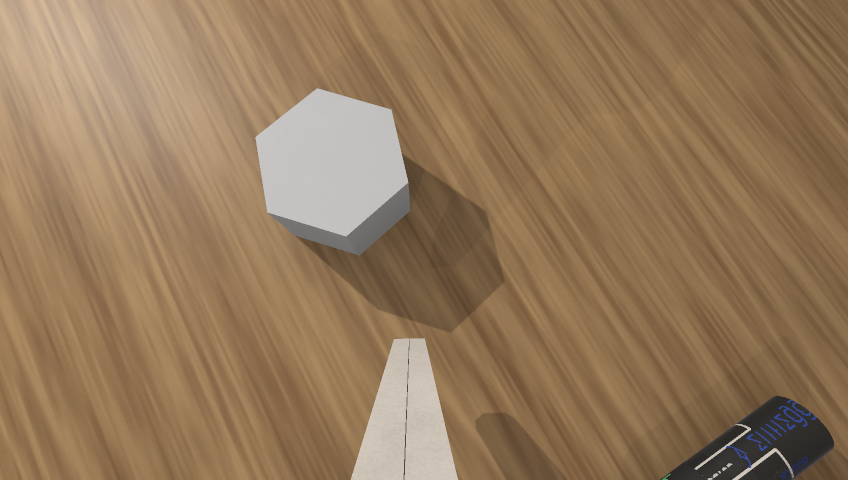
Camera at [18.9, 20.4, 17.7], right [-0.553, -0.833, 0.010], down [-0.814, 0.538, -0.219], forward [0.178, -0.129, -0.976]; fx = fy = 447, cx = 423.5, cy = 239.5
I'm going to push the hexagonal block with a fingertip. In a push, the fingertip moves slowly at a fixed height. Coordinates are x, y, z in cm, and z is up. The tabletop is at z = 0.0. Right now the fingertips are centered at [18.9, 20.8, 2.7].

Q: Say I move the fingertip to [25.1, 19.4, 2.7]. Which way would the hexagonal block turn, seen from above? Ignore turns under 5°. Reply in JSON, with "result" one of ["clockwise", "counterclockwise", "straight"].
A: {"result": "straight"}

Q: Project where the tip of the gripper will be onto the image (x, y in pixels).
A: [345, 175]
